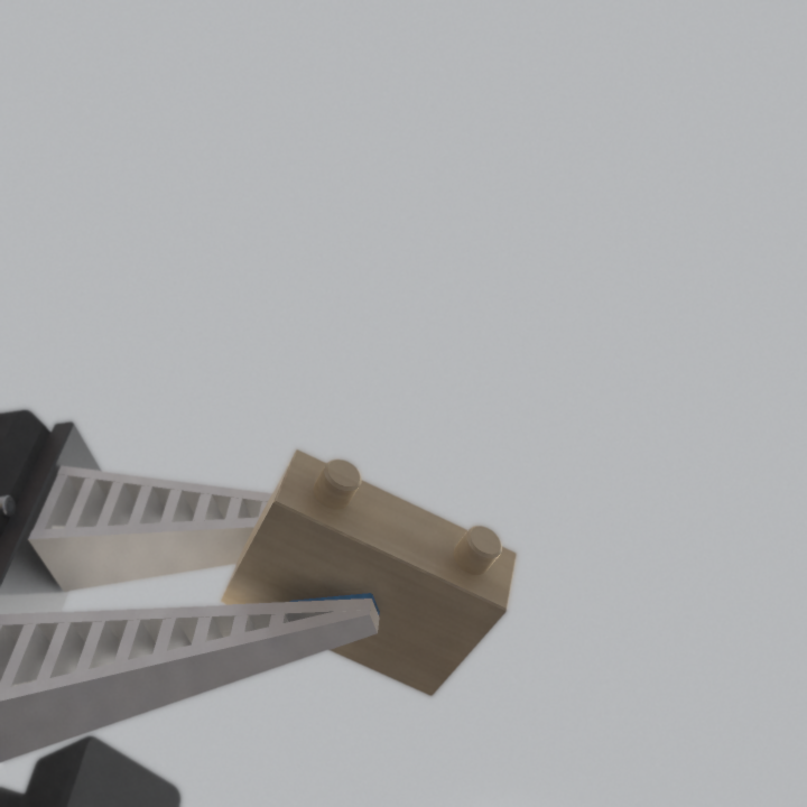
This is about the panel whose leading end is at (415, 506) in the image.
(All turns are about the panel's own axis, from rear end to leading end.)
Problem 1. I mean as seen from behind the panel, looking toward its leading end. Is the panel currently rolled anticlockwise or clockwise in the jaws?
Anticlockwise

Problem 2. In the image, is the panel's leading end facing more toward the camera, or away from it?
Toward
